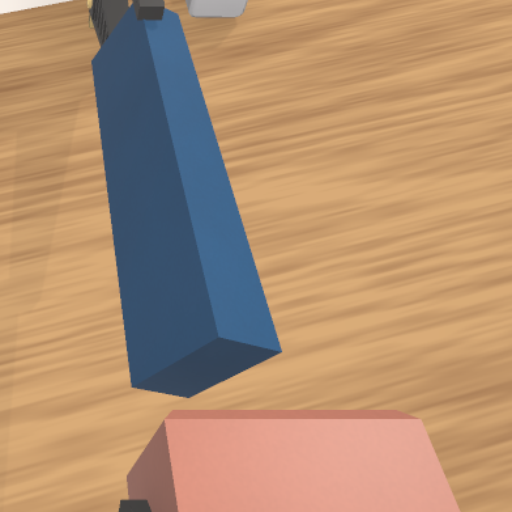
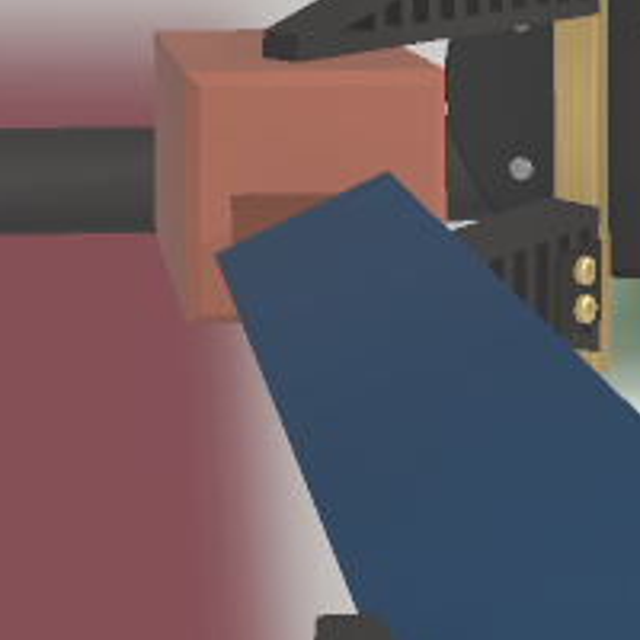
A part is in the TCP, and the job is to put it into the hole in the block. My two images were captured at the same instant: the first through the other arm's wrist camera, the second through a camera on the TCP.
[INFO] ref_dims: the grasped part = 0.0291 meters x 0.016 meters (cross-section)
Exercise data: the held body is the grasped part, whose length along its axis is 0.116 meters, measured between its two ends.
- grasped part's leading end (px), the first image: (202, 370)
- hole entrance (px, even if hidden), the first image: (211, 439)
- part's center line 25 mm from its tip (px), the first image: (180, 268)
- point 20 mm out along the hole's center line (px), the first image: (191, 338)
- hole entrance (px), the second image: (322, 243)
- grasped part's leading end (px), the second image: (323, 259)
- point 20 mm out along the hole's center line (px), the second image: (352, 283)
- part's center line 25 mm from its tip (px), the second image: (361, 316)
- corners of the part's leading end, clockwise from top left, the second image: (213, 254), (387, 170), (434, 264), (260, 348)
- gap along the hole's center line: 14.2 mm
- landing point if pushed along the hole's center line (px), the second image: (304, 232)
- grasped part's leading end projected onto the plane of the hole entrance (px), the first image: (216, 443)
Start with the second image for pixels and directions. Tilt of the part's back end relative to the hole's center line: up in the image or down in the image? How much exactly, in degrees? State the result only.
0.0°
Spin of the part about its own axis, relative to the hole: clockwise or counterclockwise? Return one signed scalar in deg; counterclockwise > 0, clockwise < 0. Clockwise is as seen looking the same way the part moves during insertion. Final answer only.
25.6
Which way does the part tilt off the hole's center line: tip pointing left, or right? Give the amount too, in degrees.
right, 1.4°
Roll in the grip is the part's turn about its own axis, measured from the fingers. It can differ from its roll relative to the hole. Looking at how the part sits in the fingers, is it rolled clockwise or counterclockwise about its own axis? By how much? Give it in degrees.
counterclockwise, 25.6°
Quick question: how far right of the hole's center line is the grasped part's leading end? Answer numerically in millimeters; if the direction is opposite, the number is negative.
-3.0
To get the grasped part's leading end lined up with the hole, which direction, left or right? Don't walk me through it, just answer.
right
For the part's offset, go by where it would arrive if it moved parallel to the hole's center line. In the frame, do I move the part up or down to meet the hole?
down
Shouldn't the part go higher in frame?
No
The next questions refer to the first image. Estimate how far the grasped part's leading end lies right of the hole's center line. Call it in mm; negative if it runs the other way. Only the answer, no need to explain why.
0.8
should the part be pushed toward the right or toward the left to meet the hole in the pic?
toward the left
